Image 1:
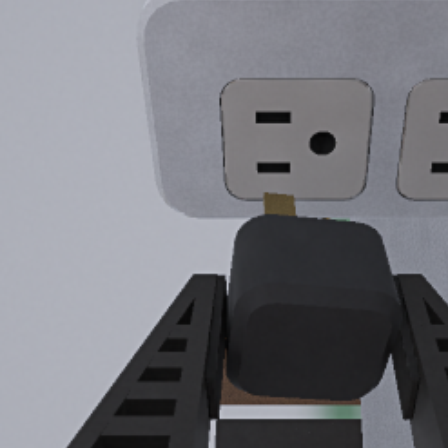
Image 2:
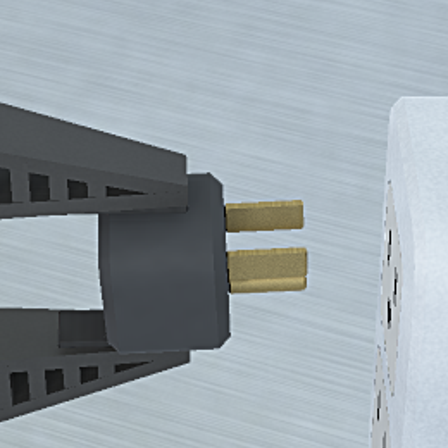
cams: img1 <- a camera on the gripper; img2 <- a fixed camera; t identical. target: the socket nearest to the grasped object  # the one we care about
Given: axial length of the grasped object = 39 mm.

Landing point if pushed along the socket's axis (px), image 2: (386,255)
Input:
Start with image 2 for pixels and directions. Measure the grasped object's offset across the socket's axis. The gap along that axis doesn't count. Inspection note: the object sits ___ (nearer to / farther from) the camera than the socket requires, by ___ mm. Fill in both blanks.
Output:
Farther from, 8.6 mm
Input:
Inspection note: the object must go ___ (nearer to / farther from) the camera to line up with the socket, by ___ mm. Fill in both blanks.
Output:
Nearer to, 8.6 mm
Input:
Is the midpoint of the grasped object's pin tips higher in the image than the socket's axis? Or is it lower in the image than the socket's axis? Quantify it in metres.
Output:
0.0063 m higher
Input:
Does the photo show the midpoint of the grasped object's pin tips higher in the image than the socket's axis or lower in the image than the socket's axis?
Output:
Higher
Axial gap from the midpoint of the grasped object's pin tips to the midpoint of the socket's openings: 0.0156 m
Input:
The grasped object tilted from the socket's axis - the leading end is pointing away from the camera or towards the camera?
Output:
Towards
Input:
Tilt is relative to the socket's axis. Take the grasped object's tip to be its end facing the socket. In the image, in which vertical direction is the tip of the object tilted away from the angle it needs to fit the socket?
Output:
Up
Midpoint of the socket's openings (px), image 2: (390,288)
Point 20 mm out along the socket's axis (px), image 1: (298,192)
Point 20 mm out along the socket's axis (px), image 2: (285,290)
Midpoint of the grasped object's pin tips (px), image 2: (305,256)
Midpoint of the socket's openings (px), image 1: (296,143)
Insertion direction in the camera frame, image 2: [1.00, -0.02, 0.03]
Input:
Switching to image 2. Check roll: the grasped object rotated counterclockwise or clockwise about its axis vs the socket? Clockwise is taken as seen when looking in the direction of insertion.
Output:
Clockwise
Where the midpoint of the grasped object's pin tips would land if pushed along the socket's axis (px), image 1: (296,184)
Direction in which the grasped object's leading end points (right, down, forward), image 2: [1.00, -0.05, 0.00]
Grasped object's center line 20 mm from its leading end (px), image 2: (202,262)
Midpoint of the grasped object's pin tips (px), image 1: (297,222)
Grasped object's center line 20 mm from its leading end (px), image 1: (304,282)
